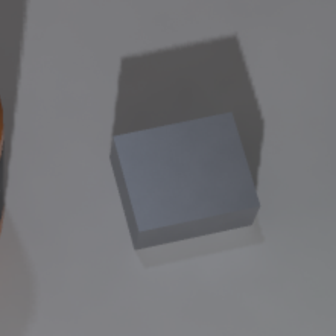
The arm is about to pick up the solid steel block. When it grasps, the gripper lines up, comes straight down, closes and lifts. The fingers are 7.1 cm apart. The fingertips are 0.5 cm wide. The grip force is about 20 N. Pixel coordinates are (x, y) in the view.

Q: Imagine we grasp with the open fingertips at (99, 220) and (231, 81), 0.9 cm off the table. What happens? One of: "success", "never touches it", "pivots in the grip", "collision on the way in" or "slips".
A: slips
